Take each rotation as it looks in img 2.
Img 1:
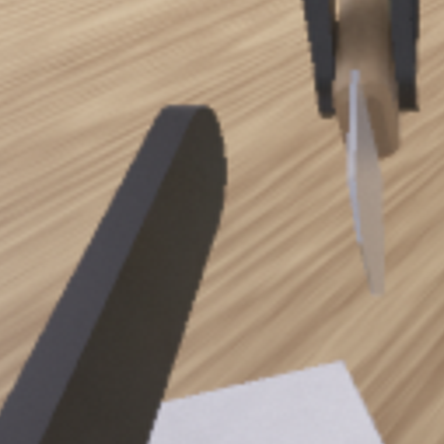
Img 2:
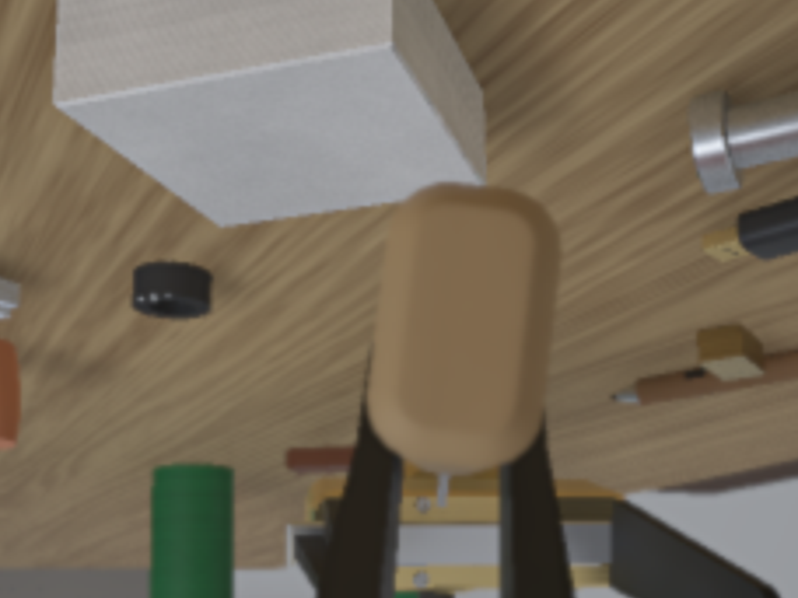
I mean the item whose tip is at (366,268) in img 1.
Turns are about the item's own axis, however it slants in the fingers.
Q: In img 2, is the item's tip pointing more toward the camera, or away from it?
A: away
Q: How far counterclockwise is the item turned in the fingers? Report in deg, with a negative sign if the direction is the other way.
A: -5
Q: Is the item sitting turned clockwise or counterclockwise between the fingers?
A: clockwise
